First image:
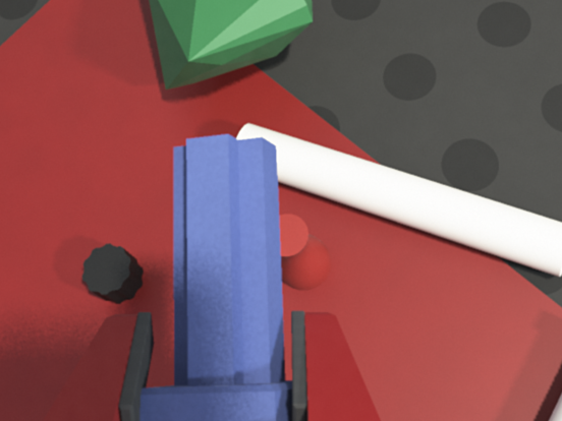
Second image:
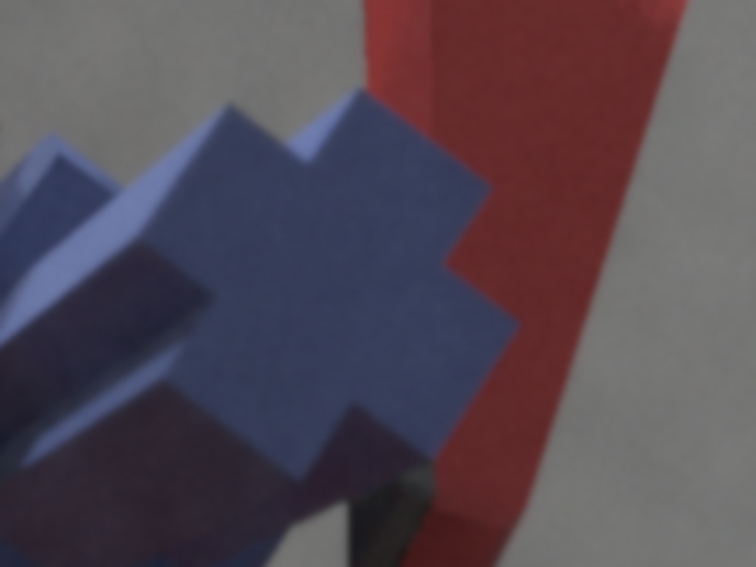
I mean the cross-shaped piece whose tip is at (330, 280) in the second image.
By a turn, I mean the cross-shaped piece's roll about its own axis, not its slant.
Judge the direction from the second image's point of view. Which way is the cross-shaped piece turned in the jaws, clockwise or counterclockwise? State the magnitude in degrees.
clockwise, 18°
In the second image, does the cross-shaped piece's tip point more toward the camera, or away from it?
toward
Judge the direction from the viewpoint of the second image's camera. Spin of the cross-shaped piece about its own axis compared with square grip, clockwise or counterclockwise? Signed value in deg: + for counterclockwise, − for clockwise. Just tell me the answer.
-18
